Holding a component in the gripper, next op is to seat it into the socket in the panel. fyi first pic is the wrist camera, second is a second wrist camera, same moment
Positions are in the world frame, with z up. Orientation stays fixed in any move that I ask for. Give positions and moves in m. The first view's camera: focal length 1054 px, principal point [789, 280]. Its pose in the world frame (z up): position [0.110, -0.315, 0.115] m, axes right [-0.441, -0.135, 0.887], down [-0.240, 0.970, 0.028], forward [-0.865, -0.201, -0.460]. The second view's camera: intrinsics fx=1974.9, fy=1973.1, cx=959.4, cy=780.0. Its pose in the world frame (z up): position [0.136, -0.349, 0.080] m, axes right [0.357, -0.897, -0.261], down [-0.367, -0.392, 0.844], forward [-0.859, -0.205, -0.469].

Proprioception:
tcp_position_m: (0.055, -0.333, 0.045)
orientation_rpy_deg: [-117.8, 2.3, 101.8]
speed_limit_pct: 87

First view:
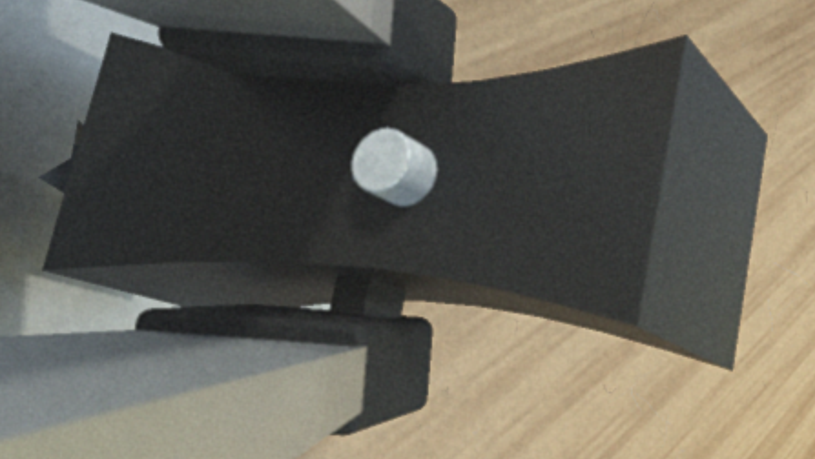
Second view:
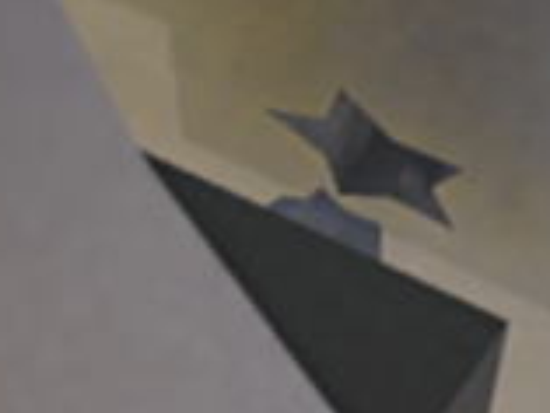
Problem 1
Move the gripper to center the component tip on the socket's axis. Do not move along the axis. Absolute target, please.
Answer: (0.055, -0.333, 0.045)
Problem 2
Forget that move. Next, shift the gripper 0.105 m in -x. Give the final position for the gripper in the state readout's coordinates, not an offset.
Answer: (-0.050, -0.333, 0.045)
